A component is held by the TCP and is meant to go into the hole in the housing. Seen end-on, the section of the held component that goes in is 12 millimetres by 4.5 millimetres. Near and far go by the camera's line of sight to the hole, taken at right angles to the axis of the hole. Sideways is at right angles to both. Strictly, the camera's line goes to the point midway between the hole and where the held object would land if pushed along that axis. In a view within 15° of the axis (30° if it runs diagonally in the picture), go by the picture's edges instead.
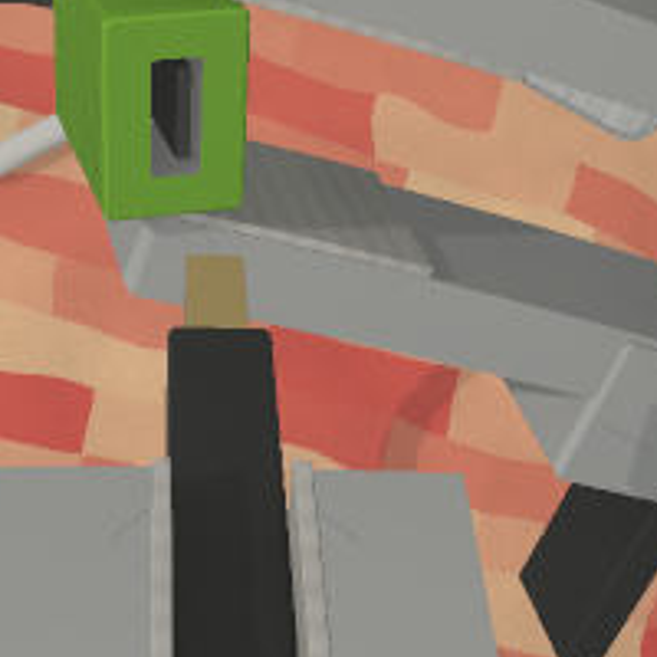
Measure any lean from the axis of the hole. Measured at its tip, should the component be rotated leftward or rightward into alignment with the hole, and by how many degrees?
Leftward, 13.2°

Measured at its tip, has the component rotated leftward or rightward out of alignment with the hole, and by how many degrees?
Rightward, 13.2°

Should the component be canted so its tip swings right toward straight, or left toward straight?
Left

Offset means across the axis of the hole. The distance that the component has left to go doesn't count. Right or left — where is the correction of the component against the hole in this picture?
Right

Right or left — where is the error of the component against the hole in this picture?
Left

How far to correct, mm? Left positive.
-5.5 mm

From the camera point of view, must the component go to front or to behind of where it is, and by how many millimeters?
To front, 1.1 mm

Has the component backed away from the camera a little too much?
Yes
